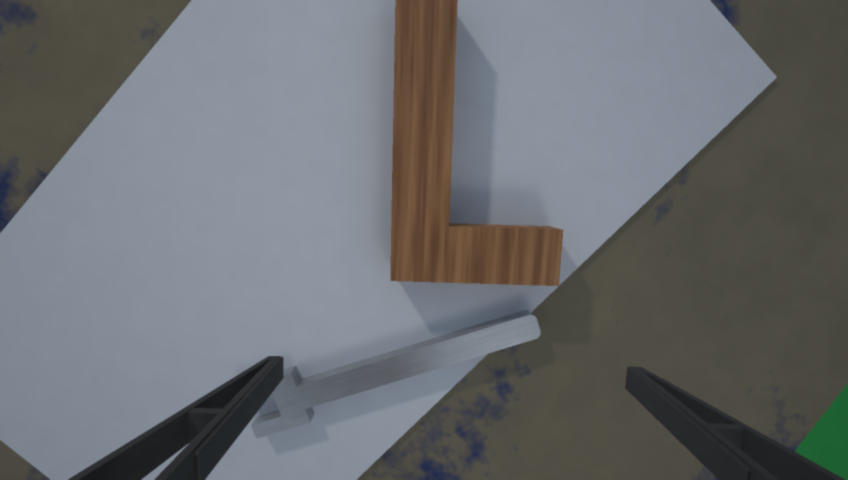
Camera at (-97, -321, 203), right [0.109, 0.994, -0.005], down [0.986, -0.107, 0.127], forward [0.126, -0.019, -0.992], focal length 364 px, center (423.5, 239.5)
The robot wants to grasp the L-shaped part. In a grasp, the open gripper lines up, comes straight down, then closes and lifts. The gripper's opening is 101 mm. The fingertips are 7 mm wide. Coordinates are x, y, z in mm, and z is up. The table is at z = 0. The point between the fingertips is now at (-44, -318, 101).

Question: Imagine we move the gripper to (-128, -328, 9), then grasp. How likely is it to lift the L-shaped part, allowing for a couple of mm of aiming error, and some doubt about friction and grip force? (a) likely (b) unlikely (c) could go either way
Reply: a

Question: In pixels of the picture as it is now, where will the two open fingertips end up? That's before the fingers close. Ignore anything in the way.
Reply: (308, 131) and (504, 136)
